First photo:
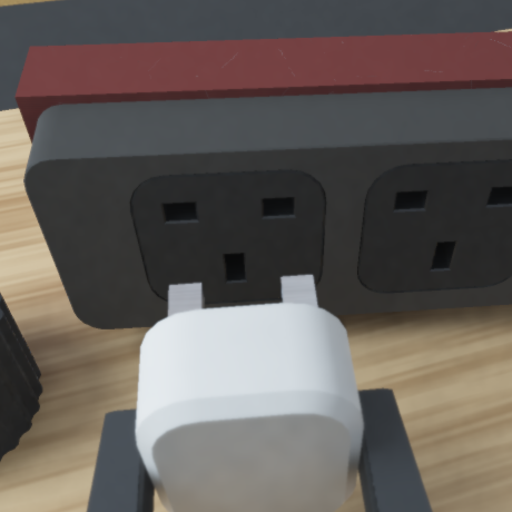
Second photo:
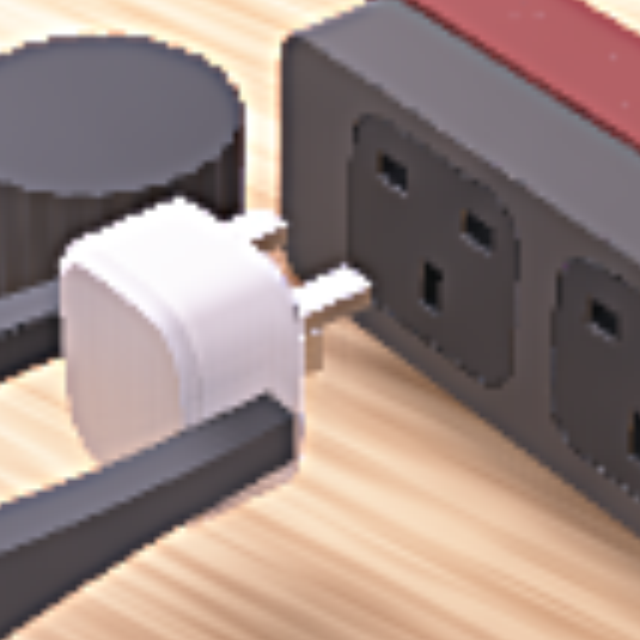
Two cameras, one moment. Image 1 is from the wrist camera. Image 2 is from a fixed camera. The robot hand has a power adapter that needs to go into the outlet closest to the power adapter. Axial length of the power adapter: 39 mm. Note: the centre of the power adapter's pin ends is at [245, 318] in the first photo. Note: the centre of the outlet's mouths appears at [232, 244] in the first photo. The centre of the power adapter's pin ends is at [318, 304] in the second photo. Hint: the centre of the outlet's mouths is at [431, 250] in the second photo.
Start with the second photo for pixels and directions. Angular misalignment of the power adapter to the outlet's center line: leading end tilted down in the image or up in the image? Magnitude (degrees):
0°

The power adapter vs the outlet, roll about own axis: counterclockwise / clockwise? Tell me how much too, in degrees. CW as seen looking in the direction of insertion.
Counterclockwise, 1°

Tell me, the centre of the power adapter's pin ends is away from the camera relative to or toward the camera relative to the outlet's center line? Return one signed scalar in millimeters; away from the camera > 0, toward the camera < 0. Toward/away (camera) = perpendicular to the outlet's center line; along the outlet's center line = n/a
-2.2
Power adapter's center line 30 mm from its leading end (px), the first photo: [253, 436]
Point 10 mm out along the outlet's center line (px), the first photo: [234, 273]
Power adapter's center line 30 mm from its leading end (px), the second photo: [168, 371]
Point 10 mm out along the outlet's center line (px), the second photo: [384, 271]
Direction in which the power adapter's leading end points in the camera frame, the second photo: [0.81, -0.41, 0.42]
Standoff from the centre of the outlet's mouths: 25.4 mm
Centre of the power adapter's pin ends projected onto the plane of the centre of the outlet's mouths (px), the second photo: [439, 249]
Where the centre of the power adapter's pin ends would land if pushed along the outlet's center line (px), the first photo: [240, 239]
